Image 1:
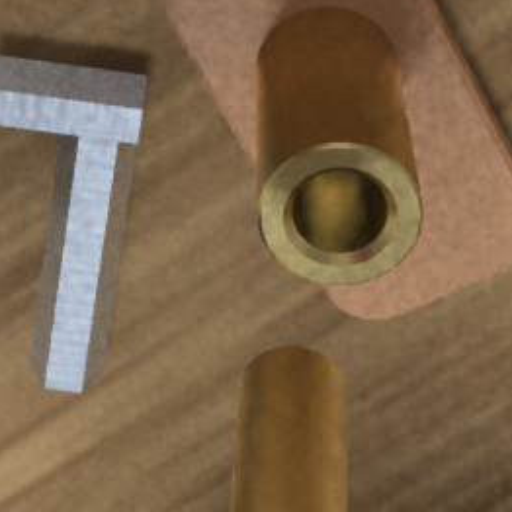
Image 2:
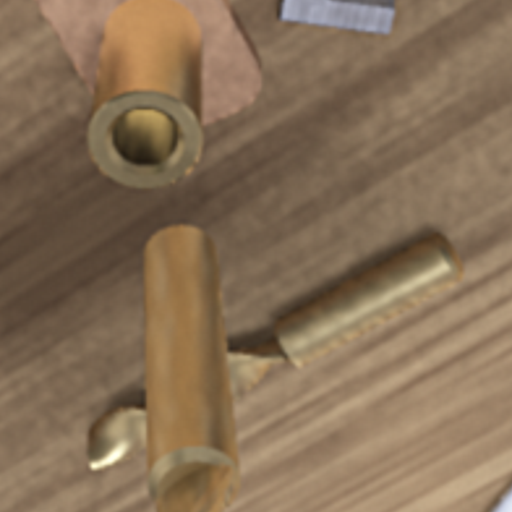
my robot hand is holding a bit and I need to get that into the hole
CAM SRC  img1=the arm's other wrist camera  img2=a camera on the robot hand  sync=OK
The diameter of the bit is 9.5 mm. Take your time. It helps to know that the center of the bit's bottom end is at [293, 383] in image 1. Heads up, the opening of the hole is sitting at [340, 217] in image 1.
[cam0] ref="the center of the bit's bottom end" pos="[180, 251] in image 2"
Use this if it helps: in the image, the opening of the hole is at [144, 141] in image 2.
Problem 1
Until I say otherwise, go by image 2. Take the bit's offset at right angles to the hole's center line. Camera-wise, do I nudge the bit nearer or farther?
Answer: farther
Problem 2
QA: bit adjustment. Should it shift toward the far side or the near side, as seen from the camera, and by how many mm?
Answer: Far side, 0.7 mm
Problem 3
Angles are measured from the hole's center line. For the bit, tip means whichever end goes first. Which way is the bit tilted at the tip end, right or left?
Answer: Left
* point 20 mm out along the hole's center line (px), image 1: [352, 340]
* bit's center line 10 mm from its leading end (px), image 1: [290, 461]
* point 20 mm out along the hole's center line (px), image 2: [138, 227]
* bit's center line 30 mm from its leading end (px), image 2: [191, 436]
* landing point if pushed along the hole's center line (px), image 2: [182, 139]
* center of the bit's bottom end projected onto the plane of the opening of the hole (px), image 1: [286, 221]
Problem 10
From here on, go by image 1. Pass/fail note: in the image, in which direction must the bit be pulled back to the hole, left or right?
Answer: Right
